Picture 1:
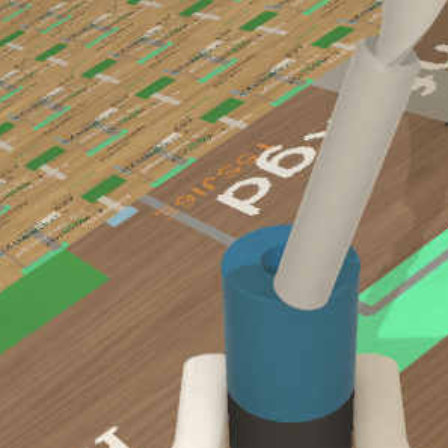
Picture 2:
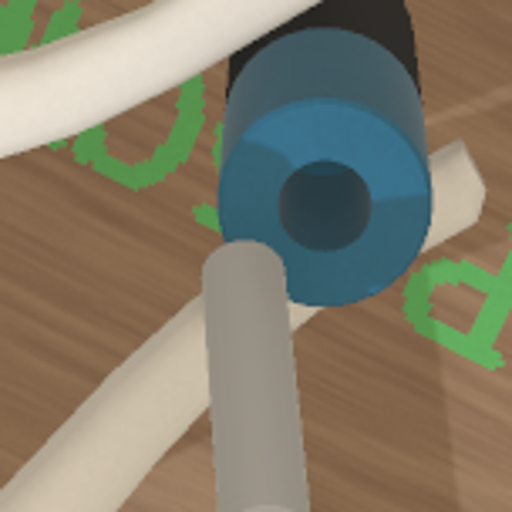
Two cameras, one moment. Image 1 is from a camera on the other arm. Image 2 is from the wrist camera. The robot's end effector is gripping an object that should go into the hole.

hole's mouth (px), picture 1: (290, 260)
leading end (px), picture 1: (299, 294)
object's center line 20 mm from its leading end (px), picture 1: (352, 153)
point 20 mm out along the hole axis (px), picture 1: (290, 111)
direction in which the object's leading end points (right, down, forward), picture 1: [-0.26, 0.68, 0.69]
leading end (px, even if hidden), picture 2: (242, 270)
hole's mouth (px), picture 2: (324, 206)
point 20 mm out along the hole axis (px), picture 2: (326, 302)
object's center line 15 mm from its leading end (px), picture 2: (253, 390)
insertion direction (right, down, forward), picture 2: [0.01, -0.55, 0.84]
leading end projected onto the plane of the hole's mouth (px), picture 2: (242, 266)
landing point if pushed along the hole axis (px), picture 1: (299, 300)

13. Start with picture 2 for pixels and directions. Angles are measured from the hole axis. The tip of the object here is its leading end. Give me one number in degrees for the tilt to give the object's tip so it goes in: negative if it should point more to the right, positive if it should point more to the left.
-4°

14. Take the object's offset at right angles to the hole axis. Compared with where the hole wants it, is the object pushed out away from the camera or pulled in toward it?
Pushed out

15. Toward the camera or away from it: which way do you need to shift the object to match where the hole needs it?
Toward

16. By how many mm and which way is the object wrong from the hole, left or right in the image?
6 mm left

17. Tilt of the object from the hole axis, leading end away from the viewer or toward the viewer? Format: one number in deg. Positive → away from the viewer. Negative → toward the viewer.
-16

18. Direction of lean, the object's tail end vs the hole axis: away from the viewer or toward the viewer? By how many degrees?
16 deg away

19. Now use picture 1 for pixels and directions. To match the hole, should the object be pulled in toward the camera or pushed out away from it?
Pushed out

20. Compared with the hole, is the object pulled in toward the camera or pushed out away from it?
Pulled in
